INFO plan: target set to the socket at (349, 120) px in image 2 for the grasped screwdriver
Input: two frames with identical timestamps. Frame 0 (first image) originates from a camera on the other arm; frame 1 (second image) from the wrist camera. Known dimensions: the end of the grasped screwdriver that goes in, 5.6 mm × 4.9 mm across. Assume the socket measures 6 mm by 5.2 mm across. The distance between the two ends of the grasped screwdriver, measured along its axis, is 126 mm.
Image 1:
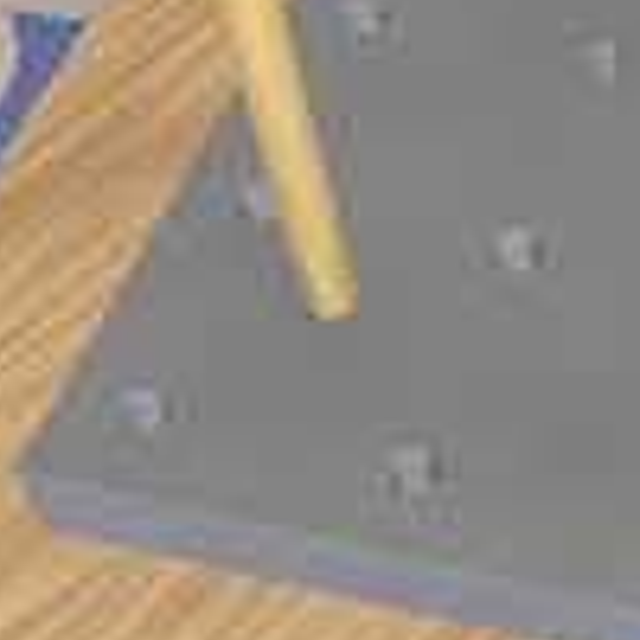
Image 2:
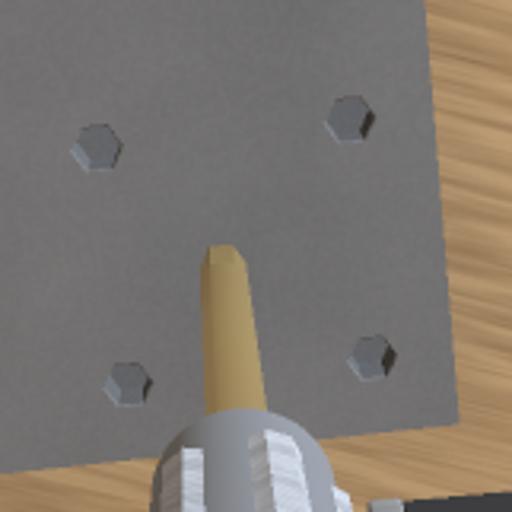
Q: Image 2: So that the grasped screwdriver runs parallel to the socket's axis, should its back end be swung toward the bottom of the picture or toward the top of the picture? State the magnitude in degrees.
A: 0°
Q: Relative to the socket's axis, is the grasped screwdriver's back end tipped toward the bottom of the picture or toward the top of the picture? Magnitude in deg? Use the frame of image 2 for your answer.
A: 0°
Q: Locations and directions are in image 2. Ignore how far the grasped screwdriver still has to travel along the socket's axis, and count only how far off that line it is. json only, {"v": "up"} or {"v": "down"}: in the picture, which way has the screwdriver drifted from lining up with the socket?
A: {"v": "down"}
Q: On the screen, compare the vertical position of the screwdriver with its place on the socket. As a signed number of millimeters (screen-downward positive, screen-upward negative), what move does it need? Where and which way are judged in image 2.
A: -17.2 mm
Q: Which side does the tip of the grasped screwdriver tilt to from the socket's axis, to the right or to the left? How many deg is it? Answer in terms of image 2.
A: left, 1°
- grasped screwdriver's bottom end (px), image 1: (333, 301)
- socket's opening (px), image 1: (414, 471)
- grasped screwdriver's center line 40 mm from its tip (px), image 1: (252, 16)
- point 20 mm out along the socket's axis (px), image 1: (381, 343)
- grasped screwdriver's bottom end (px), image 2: (222, 264)
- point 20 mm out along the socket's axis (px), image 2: (364, 149)
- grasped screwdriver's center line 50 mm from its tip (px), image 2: (233, 391)
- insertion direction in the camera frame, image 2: [-0.01, -0.25, 0.97]
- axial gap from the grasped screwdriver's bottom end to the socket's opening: 2.7 mm
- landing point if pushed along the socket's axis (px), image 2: (222, 259)
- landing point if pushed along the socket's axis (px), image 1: (338, 318)
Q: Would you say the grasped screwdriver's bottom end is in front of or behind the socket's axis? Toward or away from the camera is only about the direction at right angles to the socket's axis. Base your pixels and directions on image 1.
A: behind
